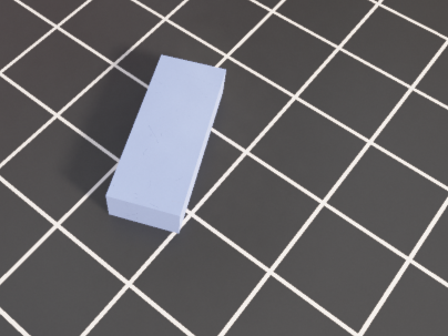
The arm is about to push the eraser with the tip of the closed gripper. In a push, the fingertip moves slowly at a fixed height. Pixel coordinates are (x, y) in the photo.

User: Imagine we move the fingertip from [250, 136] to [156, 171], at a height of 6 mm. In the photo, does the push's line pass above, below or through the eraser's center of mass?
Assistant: Below it

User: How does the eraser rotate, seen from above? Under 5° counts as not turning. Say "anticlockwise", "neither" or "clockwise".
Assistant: clockwise
